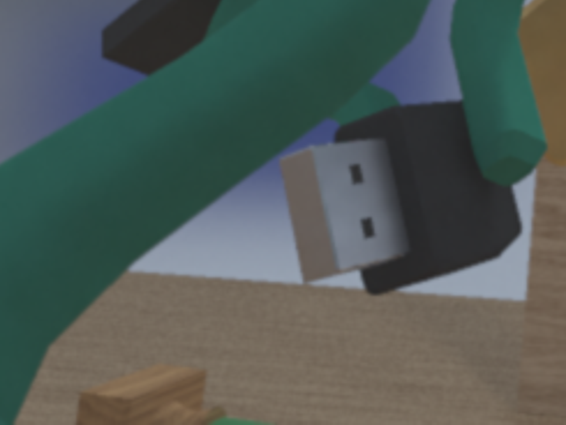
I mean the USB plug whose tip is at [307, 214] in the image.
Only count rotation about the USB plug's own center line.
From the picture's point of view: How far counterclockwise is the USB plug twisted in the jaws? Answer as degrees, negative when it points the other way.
-14.4
